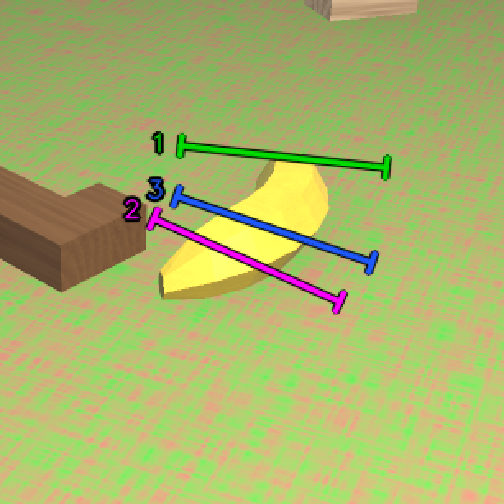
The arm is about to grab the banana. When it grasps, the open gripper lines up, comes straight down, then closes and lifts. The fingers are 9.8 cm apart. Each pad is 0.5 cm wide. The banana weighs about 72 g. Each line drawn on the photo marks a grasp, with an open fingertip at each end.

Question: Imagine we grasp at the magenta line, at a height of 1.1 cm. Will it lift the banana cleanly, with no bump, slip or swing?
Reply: Yes
